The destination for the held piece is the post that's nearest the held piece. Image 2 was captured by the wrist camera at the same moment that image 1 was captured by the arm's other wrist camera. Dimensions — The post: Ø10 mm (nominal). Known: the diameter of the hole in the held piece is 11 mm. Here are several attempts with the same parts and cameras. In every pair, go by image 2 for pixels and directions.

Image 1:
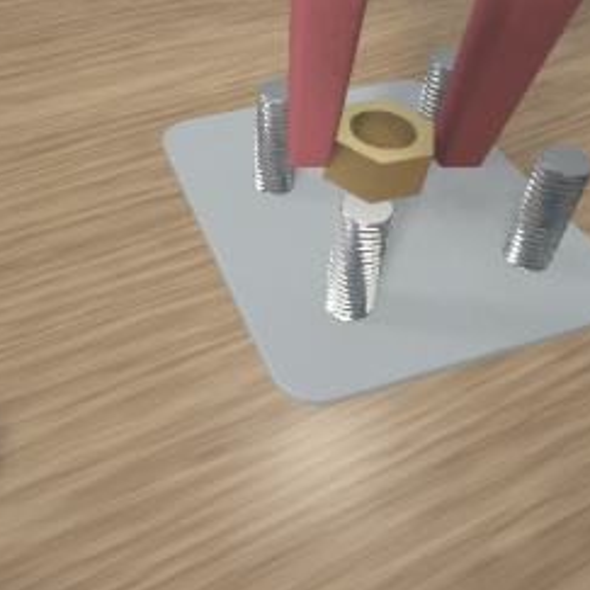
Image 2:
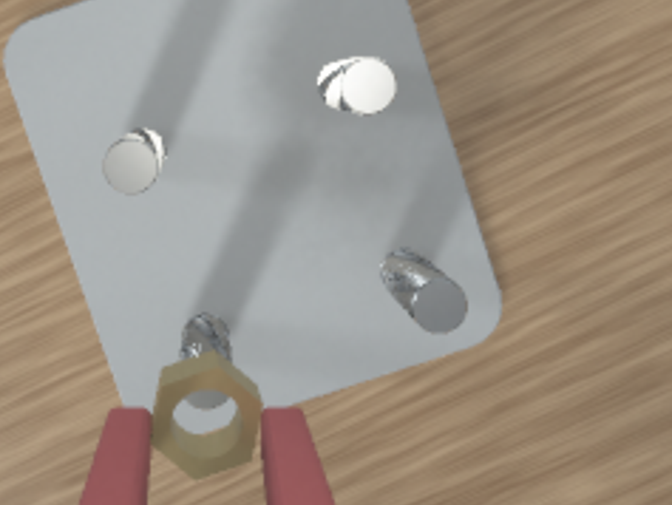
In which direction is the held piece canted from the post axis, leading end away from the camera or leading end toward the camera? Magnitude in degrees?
0 deg
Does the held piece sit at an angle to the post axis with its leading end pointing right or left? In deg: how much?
left, 3 deg
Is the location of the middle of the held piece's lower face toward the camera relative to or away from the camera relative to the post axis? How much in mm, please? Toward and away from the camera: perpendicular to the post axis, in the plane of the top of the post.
away, 0.2 mm
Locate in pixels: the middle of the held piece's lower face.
(203, 402)

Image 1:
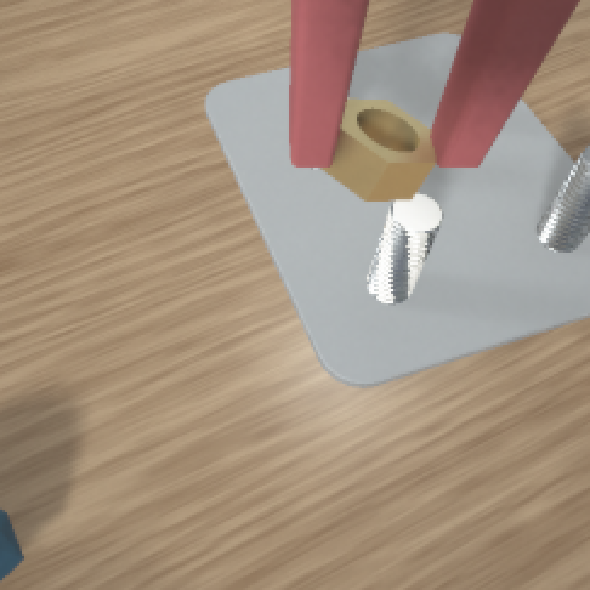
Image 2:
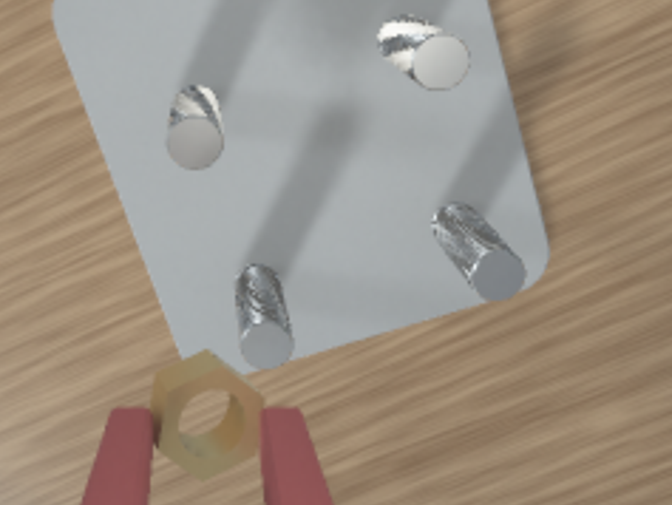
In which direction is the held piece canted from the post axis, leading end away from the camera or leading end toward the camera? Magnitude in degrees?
away, 9 deg
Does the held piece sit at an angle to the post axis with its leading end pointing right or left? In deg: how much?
left, 17 deg
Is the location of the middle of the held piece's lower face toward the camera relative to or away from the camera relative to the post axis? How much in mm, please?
away, 1.3 mm
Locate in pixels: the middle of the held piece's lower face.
(197, 402)

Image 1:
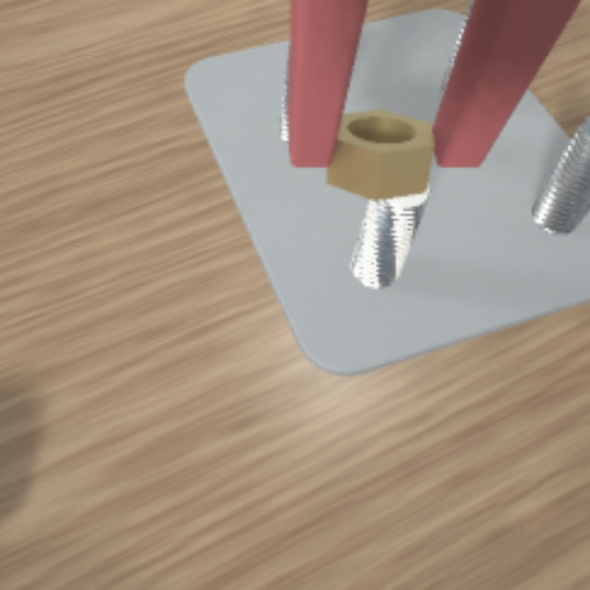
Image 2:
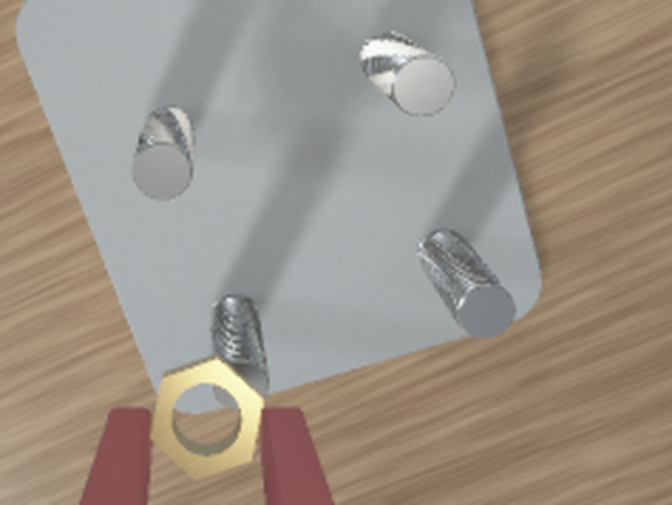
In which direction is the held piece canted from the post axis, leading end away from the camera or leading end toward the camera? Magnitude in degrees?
away, 23 deg
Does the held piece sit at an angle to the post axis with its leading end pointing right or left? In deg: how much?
left, 1 deg
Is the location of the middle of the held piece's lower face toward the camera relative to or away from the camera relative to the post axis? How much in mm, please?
away, 1.3 mm
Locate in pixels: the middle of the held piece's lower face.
(206, 409)

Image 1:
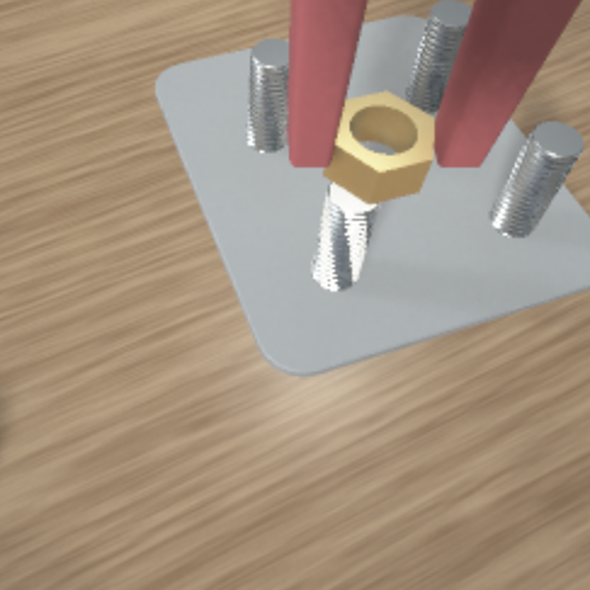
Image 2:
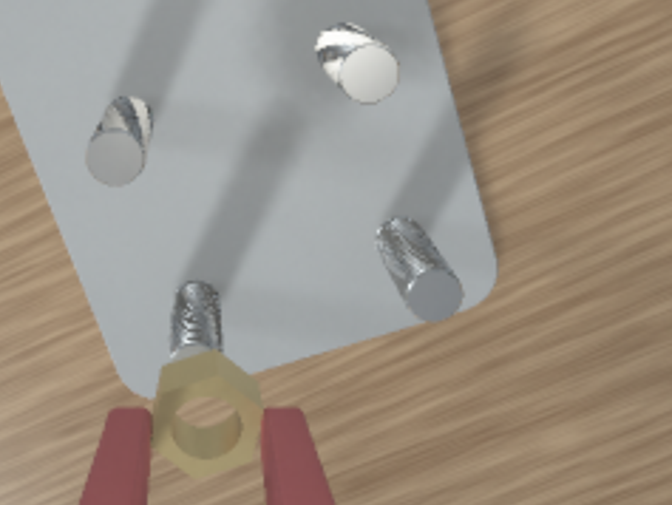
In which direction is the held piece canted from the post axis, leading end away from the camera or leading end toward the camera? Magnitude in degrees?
0 deg
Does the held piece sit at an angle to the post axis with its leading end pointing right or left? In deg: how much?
left, 2 deg
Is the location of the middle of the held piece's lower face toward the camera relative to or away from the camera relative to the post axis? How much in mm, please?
away, 0.5 mm
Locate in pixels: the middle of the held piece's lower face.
(204, 397)

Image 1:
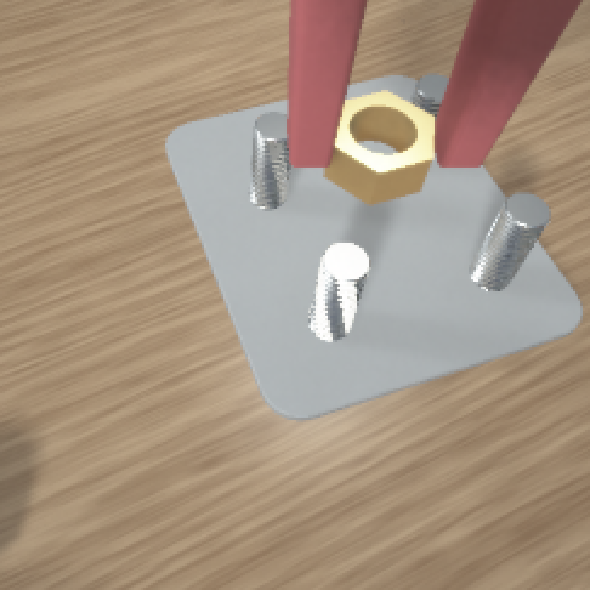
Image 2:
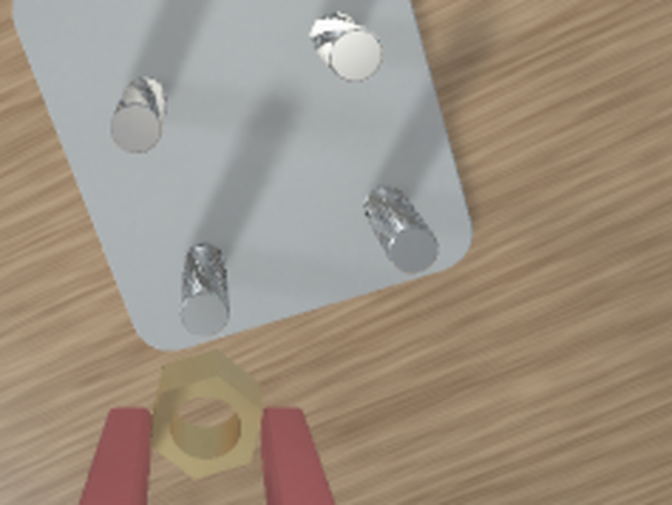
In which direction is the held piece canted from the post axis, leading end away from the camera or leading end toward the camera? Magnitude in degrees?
0 deg
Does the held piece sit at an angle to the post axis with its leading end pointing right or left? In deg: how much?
0 deg
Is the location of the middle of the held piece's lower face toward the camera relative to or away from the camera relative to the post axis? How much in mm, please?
0.0 mm
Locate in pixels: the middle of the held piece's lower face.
(205, 397)
